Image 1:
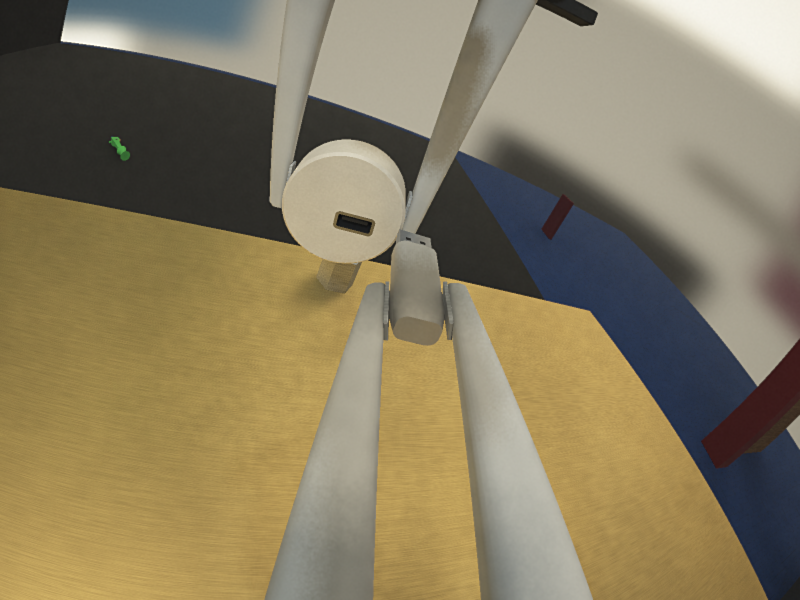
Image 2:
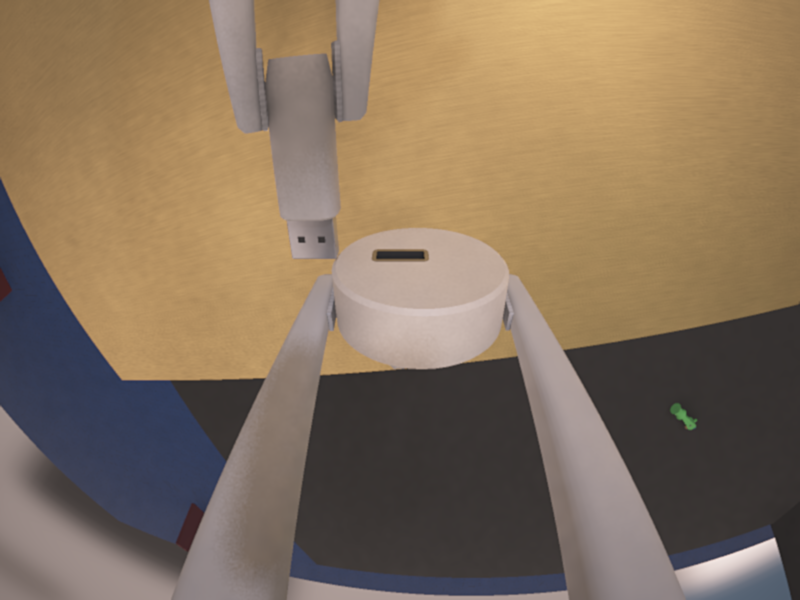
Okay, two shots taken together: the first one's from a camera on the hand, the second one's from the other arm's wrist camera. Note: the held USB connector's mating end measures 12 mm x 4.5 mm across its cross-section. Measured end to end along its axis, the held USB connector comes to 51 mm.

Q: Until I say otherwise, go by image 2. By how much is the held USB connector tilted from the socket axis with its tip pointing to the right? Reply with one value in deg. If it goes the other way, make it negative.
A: 0
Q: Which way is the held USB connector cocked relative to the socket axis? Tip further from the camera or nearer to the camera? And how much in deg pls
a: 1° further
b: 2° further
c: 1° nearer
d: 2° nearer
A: b
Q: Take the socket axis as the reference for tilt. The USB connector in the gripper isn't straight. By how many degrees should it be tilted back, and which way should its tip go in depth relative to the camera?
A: 2°, tip toward the camera
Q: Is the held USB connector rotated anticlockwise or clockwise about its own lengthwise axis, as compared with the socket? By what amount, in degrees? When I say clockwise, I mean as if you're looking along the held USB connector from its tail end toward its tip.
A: clockwise, 1°
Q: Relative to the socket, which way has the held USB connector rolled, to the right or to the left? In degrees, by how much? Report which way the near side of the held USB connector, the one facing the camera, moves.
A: left, 1°
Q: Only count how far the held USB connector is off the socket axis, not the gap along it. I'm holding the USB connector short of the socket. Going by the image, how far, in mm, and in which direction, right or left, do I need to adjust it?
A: 22 mm, right
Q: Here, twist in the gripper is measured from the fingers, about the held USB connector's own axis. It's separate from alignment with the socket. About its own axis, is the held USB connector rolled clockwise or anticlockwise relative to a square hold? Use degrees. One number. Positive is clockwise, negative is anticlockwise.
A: +18
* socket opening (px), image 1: (354, 223)
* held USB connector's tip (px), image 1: (413, 238)
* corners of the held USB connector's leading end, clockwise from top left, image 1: (399, 228), (430, 238), (426, 248), (395, 239)
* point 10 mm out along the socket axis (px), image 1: (350, 237)
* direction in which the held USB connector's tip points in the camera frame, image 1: [0.00, -0.58, 0.81]
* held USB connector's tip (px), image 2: (315, 255)
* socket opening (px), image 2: (400, 255)
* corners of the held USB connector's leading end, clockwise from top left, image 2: (296, 251), (339, 250), (336, 259), (292, 259)
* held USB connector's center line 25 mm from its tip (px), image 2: (305, 163)
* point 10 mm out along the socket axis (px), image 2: (400, 219)
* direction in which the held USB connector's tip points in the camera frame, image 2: [0.00, 0.83, 0.55]
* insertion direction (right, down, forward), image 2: [0.00, 0.85, 0.52]
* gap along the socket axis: 1 mm
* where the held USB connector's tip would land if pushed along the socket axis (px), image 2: (316, 256)
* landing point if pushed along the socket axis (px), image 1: (413, 237)
